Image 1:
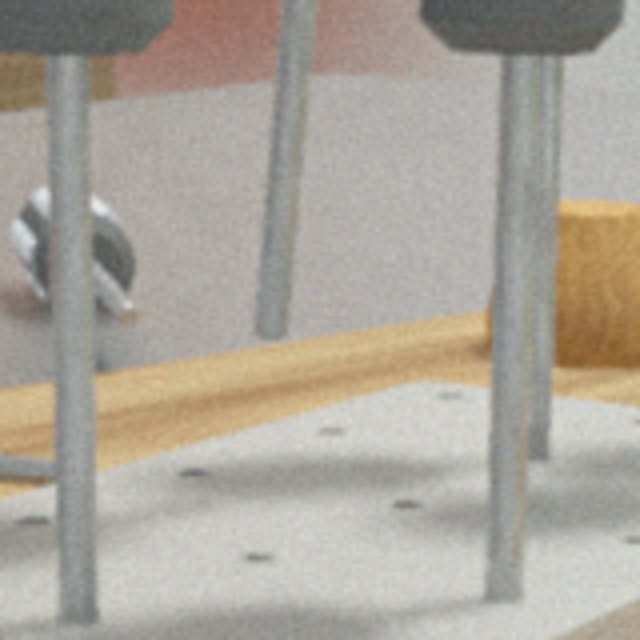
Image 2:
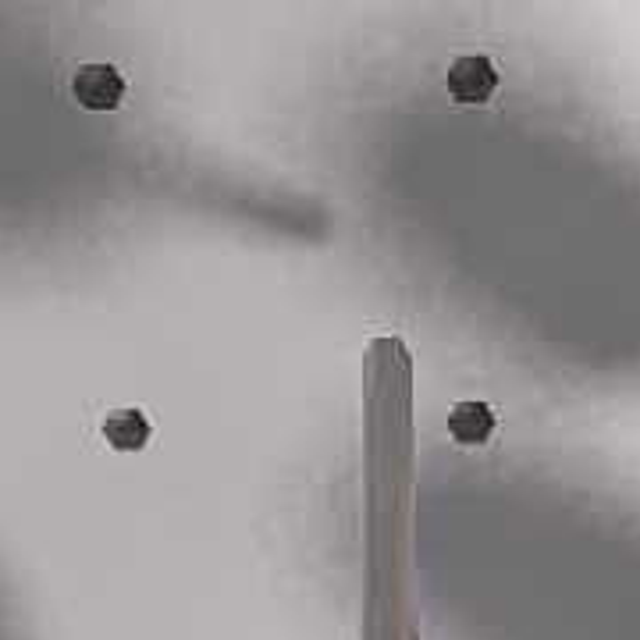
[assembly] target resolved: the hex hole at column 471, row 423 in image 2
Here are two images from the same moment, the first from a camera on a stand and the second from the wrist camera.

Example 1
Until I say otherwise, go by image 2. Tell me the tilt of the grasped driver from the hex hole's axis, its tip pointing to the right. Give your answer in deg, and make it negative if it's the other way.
+1
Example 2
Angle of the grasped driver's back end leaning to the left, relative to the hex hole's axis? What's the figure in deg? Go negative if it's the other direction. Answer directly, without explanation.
+1
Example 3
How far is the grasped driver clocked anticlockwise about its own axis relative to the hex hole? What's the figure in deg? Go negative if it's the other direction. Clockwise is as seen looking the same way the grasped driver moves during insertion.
0
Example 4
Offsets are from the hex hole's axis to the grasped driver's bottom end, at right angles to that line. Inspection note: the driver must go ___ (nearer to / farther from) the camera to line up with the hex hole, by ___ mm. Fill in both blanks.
Farther from, 16 mm
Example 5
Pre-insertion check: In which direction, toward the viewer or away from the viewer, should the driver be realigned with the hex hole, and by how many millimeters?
Away from the viewer, 16 mm
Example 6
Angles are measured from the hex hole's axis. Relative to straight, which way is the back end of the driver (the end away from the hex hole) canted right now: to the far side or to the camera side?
Far side
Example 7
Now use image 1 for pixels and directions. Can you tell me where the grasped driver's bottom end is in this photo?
(270, 336)
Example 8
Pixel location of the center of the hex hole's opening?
(406, 504)
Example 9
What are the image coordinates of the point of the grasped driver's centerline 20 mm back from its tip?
(284, 173)
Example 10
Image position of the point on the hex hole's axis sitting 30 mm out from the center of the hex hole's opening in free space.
(410, 263)
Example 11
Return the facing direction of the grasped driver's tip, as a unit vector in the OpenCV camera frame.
[-0.10, 0.92, 0.38]
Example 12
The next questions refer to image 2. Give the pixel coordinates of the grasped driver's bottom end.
(387, 355)
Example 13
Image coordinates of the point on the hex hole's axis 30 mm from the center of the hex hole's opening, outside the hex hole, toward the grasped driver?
(483, 559)
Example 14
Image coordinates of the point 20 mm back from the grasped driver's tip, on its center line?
(388, 471)
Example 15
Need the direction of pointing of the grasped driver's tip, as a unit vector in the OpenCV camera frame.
[-0.01, -0.65, 0.76]
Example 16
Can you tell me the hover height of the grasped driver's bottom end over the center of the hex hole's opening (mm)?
21
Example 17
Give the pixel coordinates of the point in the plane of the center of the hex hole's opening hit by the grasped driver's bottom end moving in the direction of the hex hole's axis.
(384, 272)
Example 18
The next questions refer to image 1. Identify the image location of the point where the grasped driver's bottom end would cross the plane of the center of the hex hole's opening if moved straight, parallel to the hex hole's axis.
(270, 500)
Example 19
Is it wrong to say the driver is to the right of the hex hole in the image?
Yes
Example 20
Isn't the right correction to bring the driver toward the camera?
Yes
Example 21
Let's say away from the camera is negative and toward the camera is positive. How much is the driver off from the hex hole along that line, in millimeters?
-1 mm
